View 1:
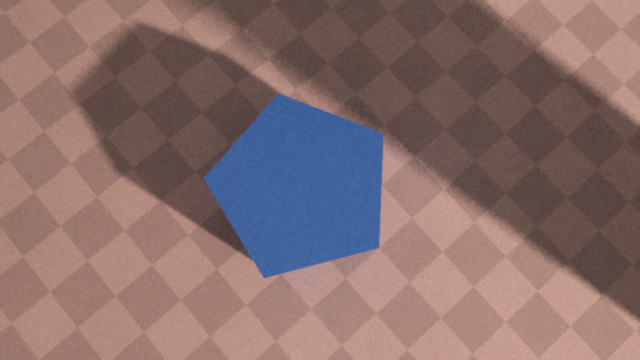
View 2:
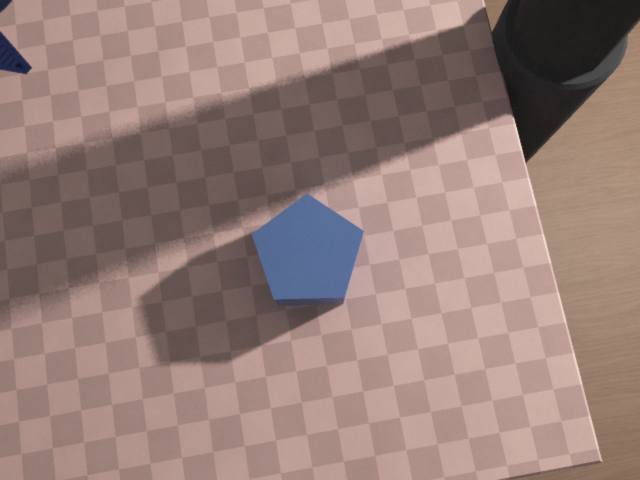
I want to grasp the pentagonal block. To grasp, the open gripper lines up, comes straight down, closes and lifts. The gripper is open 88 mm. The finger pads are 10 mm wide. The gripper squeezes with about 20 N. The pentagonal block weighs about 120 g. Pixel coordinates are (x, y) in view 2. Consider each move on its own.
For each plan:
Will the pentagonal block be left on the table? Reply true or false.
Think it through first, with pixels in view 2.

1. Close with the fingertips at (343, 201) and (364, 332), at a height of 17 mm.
Way in: clear.
The fingers overlap it by 22 mm from their tips.
They meet a corner or a slope.
That's too steep for friction to hold.
Answer: true

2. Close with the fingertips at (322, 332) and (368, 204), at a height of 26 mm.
Way in: clear.
The fingers overlap it by 13 mm from their tips.
Width at the pads: 51 mm
Once gripped, the pads press on it about 20° from head-on.
Weight: about 120 g
Center of mass: (309, 256), 27 mm horizontally from the middle of where it's gripped
The pads can hold that.
Answer: false

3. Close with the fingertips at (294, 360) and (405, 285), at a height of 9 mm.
Way in: clear.
Between the pads: nothing. They close 9 mm to the side of it.
Answer: true

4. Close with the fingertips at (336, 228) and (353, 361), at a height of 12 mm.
Way in: a finger hits the pentagonal block at (344, 218).
Answer: true

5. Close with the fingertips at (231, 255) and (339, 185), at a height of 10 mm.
Way in: clear.
The fingers overlap it by 29 mm from their tips.
Width at the pads: 48 mm
Once gripped, the pads press on it about 20° from head-on.
Weight: about 120 g
Center of mass: (309, 256), 29 mm horizontally from the middle of where it's gripped
The pads can hold that.
Answer: false

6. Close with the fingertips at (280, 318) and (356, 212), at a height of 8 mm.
Way in: clear.
The fingers overlap it by 31 mm from their tips.
Width at the pads: 66 mm
Once gripped, the pads press on it head-on.
Weight: about 120 g
Center of mass: (309, 256), 7 mm horizontally from the middle of where it's gripped
The pads can hold that.
Answer: false
